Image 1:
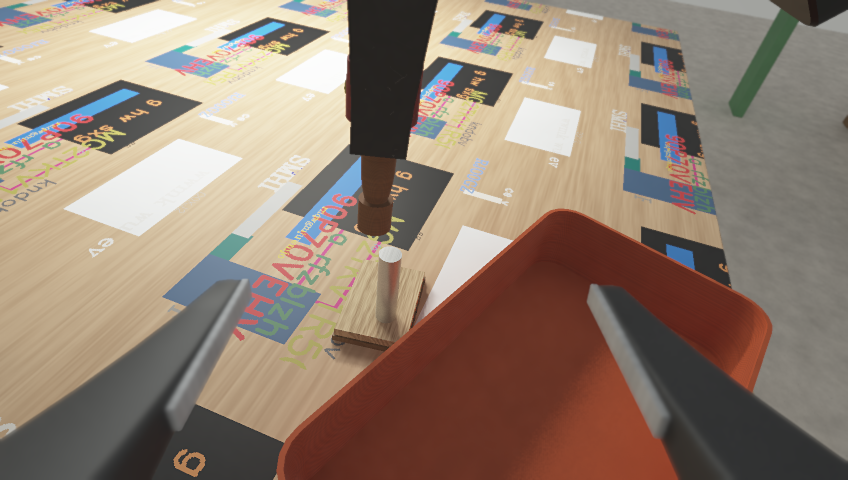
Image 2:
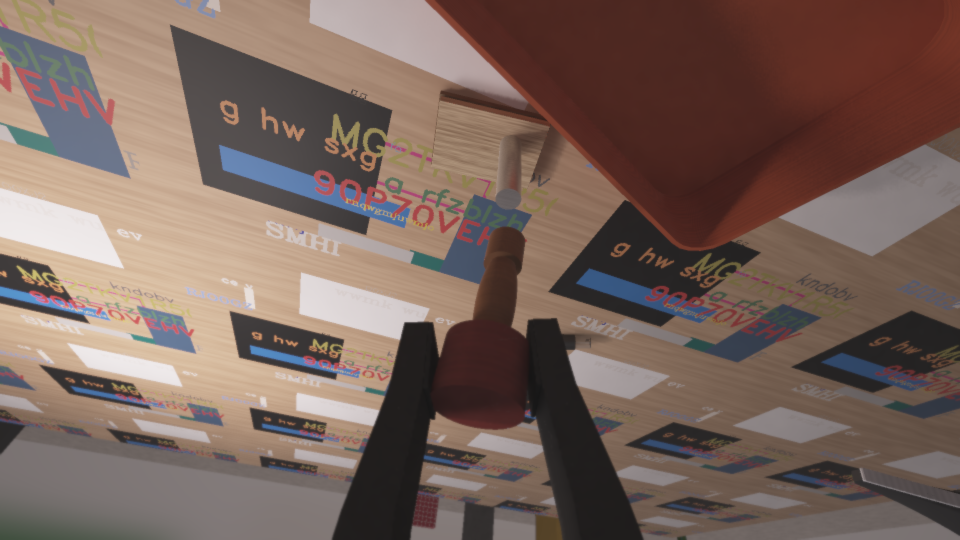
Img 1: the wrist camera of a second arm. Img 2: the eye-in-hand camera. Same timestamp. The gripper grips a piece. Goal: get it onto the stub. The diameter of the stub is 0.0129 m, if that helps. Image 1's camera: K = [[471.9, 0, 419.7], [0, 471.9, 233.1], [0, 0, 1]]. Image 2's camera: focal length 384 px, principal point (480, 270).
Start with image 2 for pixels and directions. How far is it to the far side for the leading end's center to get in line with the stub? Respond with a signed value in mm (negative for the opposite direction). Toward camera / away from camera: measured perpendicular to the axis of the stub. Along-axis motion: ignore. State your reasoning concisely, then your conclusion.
Image 2: leading end at (507, 240), stub at (508, 199)
Image 1: leading end at (374, 226), stub at (390, 254)
Let g be the gap along the axis, d the offset away from image 2's camera, and s the offset to the right in image 2
s ≈ 0.4 mm
In image 2 it looks 19.5 mm out along the axis: 0.6 g + 0.8 d = 19.5
In image 1 it looks -9.7 mm across the axis (right is positive): -1.0 d + 0.03 s = -9.7
Solving: g = 19.6 mm, d = 9.7 mm
=> -9.7
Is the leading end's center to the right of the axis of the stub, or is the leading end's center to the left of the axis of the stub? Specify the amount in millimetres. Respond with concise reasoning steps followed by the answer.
Leading end at (507, 240), stub at (508, 199)
Gap along the axis ≈ 19.5 mm
Pushed straight on, it lands at (508, 214)
Its miss has a component of 0.7 px right
Scale that way ≈ 1.97 px/mm
Offset = 0.7 / 1.97 = 0.4 mm
=> 0.4 mm right
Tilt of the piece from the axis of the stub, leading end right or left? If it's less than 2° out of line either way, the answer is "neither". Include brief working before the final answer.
Leading end at (507, 240)
50 mm back along its center line: (491, 323)
If it were straight, that would be at (503, 326)
The difference has a component of 11.9 px left
At about 2.53 px/mm, that's 11.9 / 2.53 = 4.7 mm
Its tail end leans asin(4.7 / 50) = 5° that way, so its leading end points right
=> Right
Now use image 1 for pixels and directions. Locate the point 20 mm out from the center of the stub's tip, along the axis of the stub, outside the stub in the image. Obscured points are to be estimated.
(392, 226)
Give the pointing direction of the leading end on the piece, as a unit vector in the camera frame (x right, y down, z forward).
[-0.11, 0.81, 0.57]
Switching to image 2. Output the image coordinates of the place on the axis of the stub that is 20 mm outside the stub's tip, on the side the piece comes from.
(507, 225)
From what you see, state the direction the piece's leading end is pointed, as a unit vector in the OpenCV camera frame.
[0.17, -0.71, 0.68]
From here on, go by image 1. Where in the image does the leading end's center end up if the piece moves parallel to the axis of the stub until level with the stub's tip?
(372, 253)
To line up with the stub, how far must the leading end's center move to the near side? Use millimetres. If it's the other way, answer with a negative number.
-0.4
